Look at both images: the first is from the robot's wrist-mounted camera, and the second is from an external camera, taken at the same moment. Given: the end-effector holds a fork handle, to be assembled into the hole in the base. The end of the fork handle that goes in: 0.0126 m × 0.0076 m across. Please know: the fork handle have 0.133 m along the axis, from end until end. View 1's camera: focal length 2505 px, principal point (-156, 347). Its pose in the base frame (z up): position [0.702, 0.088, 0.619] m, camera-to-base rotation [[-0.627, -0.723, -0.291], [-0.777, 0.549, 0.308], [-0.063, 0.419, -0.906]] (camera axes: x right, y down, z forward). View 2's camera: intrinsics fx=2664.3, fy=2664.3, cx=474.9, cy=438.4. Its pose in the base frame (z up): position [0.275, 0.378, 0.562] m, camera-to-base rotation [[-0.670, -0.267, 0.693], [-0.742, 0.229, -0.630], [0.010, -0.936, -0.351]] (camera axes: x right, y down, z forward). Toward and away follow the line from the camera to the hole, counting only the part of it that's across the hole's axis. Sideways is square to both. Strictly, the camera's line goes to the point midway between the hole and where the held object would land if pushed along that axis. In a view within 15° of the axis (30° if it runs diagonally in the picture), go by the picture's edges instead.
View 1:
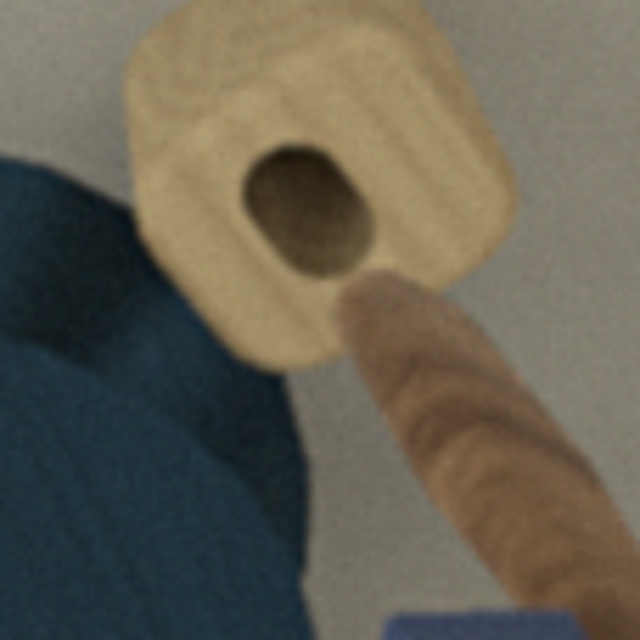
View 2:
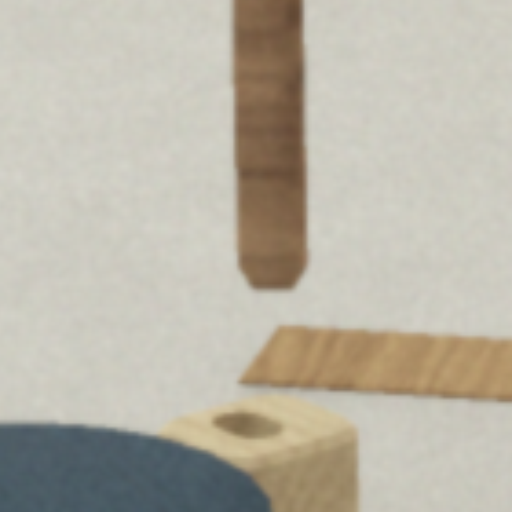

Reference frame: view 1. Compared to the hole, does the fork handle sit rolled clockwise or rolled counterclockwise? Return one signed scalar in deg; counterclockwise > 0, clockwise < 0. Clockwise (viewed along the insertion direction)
21

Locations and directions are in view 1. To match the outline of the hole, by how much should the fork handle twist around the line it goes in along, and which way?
Clockwise, 21°.

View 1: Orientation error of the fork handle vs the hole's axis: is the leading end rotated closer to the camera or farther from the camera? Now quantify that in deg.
11 deg farther
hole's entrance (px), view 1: (309, 212)
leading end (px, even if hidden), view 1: (399, 320)
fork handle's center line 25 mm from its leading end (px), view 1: (449, 393)
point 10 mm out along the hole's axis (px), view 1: (321, 254)
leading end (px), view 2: (273, 289)
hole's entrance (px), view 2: (247, 425)
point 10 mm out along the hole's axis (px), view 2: (246, 370)
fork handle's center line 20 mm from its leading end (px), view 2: (270, 170)
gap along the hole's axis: 24.3 mm
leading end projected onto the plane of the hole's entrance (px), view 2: (275, 424)
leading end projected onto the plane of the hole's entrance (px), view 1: (362, 211)

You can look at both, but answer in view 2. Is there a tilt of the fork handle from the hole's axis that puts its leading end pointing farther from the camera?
no

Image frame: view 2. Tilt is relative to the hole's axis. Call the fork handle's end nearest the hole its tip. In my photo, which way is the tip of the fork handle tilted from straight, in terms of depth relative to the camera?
Toward the camera
